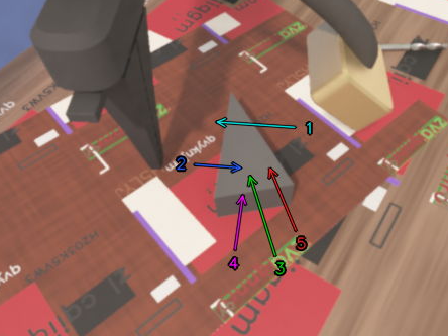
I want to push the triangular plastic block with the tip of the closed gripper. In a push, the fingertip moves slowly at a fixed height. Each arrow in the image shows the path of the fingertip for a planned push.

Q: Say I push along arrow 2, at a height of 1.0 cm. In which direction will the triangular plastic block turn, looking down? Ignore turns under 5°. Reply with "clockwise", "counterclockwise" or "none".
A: none
